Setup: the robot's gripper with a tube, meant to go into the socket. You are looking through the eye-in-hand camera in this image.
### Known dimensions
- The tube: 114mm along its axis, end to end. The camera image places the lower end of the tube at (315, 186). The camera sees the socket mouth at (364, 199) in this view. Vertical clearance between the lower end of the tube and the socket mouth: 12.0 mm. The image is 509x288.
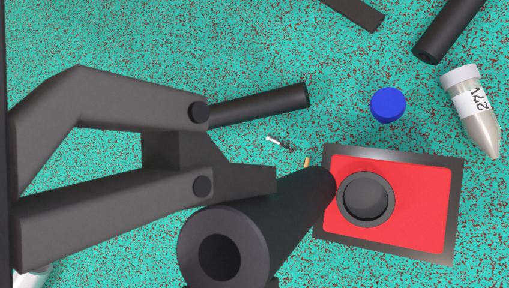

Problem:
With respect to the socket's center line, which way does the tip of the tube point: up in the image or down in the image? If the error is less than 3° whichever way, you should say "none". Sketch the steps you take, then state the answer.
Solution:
Tip at (315, 186)
50 mm back along its center line: (291, 204)
If it were straight, that would be at (294, 191)
The difference has a component of 12.5 px down in the image
At about 2.55 px/mm, that's 12.5 / 2.55 = 4.9 mm
Its back end leans asin(4.9 / 50) = 6° that way, so its tip points up in the image
So: up

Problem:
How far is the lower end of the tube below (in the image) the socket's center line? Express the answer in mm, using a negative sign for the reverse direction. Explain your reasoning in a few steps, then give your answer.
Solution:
Tip at (315, 186), socket at (364, 199)
Gap along the axis ≈ 12.0 mm
Pushed straight in, it lands at (318, 185)
Its miss has a component of 12.5 px up in the image
Scale that way ≈ 1.82 px/mm
Offset = 12.5 / 1.82 = 6.9 mm
So: -6.9

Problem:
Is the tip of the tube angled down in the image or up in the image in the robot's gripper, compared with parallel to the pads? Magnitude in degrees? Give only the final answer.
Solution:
0°

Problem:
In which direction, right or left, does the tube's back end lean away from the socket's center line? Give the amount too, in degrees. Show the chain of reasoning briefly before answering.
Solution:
Tip at (315, 186)
50 mm back along its center line: (291, 204)
If it were straight, that would be at (294, 191)
The difference has a component of 3.1 px left
At about 2.48 px/mm, that's 3.1 / 2.48 = 1.2 mm
Its back end leans asin(1.2 / 50) = 1° that way, so its tip points right
So: left, 1°
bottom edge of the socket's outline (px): (365, 221)
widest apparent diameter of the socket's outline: 47 px
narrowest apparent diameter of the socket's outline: 43 px
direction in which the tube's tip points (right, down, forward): [0.35, -0.02, 0.94]
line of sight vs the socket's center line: 4°
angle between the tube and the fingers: 23°
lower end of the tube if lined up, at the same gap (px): (364, 201)
